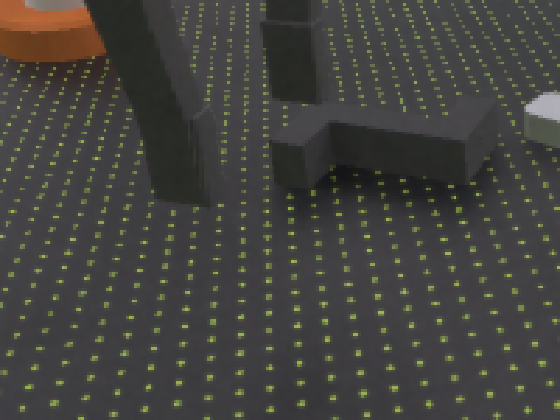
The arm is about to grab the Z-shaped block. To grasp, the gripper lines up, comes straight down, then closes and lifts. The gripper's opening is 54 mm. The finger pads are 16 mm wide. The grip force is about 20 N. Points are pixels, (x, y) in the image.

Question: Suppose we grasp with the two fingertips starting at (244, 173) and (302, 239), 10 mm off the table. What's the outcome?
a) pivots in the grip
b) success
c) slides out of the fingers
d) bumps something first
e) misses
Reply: e
